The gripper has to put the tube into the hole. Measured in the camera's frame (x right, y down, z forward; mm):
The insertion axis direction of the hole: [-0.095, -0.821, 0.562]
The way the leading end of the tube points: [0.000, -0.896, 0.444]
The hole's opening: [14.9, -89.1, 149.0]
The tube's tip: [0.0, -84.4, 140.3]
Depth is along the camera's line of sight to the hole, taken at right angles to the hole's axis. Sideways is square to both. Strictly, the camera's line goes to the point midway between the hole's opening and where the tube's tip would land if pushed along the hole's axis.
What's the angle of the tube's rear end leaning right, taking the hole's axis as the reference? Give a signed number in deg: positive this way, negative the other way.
-8

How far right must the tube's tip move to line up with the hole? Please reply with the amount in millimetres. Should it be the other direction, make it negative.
+13.6

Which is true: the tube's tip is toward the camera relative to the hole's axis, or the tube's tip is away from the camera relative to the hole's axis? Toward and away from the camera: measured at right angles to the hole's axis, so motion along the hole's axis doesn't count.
Toward

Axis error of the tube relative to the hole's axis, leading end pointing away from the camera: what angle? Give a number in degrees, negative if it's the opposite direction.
-6
